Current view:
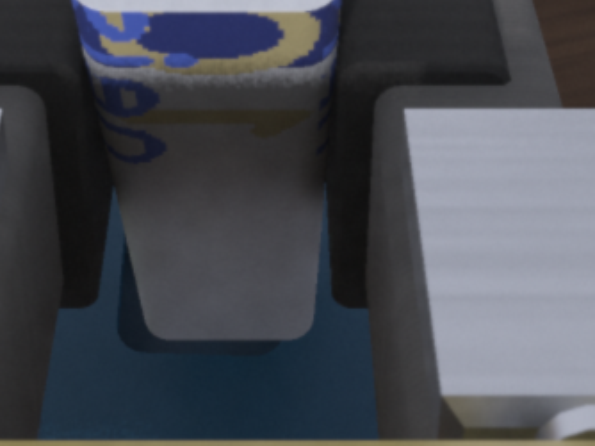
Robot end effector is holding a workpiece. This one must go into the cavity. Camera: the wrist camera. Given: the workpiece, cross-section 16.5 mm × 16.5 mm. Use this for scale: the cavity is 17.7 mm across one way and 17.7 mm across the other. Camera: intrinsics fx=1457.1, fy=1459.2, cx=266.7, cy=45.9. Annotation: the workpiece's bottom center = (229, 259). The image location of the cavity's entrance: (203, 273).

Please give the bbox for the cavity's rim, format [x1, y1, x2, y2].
[114, 194, 288, 357]

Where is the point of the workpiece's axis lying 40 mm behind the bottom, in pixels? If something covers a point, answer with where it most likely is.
(218, 69)

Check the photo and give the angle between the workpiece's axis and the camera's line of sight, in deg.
21 degrees

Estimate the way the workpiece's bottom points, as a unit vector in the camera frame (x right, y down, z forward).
[0.00, 0.48, 0.87]

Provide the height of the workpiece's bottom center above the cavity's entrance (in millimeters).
11 mm

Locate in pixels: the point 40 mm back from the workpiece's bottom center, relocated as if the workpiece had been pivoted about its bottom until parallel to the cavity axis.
(218, 69)

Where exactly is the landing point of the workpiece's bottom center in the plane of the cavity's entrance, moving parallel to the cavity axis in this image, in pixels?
(232, 297)

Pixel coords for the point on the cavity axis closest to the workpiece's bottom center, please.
(199, 234)

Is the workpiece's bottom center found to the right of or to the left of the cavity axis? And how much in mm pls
Right, 3 mm

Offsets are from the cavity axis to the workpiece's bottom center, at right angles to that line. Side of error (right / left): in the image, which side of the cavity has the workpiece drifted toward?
Right

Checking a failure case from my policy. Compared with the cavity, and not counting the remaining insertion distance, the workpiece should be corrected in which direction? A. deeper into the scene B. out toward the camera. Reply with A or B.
A

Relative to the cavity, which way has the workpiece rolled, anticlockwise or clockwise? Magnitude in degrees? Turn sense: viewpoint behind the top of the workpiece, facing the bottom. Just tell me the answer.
Anticlockwise, 2 degrees

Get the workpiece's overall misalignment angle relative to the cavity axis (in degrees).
0 degrees
